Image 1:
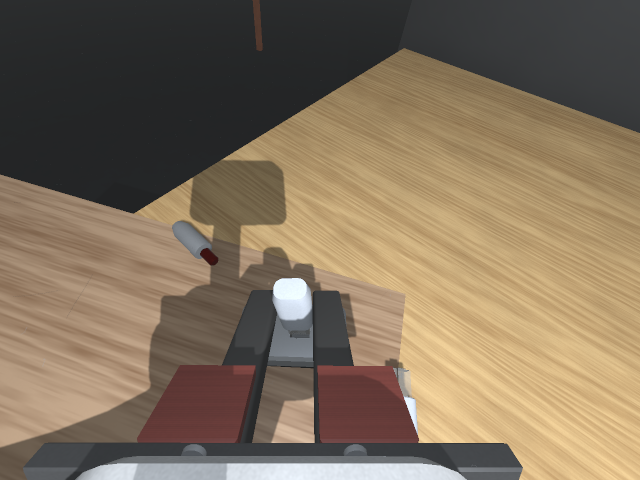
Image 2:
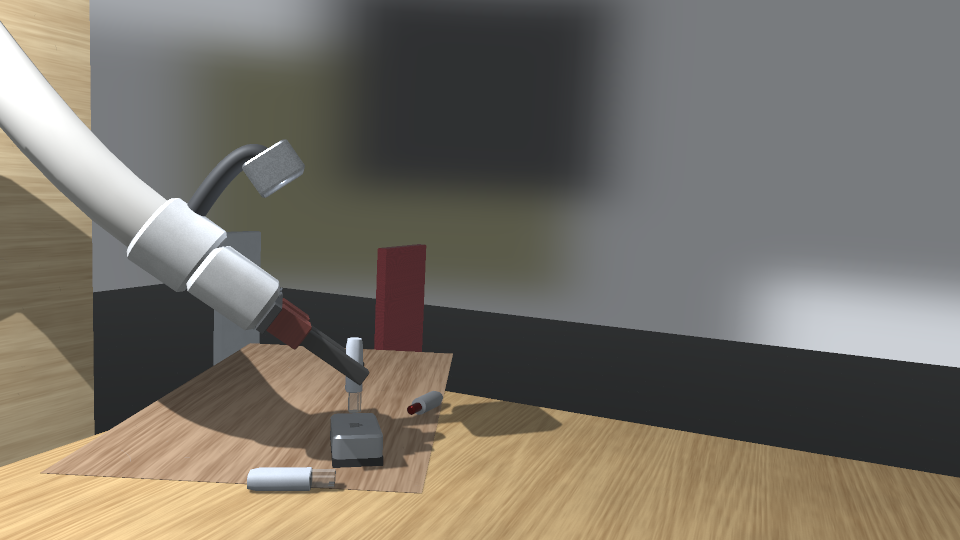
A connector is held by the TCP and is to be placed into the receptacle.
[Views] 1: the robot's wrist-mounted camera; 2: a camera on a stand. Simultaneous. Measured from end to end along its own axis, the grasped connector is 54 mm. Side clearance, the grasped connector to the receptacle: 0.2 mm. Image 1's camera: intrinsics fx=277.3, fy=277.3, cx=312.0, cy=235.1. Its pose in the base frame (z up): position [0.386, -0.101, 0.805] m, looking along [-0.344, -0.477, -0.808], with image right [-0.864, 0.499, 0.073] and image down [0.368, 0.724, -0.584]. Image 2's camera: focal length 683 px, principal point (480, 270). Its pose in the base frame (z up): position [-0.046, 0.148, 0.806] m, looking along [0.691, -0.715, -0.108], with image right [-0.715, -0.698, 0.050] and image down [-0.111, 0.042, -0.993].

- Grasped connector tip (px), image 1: (299, 328)
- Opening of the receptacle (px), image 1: (300, 332)
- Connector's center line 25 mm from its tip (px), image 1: (296, 313)
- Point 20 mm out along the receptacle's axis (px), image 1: (298, 321)
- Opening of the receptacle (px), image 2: (354, 425)
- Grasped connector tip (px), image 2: (353, 411)
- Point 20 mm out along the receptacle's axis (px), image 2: (355, 398)
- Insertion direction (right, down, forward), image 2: [-0.03, 1.00, 0.03]
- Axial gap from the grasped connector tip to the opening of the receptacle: 10.5 mm
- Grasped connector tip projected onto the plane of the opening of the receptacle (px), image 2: (352, 425)
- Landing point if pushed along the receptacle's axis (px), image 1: (300, 334)

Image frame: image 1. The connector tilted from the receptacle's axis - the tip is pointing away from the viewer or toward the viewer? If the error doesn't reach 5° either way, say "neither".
neither

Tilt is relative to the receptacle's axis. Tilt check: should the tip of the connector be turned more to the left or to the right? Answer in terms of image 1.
left

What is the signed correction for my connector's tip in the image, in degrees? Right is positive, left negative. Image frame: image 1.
-2°

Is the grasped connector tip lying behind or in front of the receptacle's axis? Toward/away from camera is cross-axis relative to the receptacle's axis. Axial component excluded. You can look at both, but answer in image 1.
In front

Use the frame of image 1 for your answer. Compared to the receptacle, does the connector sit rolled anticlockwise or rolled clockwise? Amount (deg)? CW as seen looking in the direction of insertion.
2° anticlockwise
